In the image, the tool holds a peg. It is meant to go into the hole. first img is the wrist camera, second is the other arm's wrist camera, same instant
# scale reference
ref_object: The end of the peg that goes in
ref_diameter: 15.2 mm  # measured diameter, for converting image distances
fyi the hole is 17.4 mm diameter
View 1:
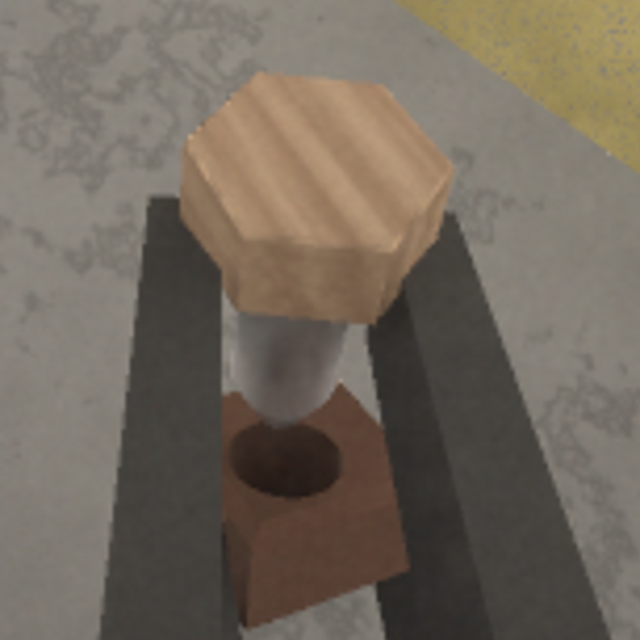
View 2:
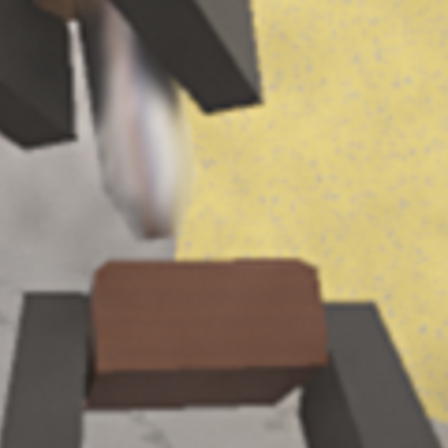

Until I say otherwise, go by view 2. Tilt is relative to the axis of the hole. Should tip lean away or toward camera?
toward
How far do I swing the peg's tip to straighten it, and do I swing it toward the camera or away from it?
20°, toward the camera
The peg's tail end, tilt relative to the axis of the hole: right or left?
left
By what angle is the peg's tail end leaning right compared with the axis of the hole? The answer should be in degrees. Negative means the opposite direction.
-6
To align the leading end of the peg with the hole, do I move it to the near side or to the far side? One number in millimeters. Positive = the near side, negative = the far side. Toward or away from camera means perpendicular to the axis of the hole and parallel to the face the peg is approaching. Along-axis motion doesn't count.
+2
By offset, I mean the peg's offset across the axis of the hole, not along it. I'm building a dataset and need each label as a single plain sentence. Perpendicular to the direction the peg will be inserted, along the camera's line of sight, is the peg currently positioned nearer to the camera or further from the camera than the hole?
It is positioned further from the camera.
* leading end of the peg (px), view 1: (278, 406)
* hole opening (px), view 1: (285, 457)
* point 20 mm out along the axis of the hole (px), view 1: (295, 340)
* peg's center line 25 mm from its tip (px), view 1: (295, 298)
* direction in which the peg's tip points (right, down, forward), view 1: [-0.06, 0.78, 0.63]
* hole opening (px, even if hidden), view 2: (168, 280)
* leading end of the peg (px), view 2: (159, 238)
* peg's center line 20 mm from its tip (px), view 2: (139, 113)
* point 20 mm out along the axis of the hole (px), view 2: (160, 160)
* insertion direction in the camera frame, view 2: [0.06, 0.91, -0.41]
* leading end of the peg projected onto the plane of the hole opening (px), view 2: (162, 285)
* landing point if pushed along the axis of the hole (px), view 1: (274, 448)
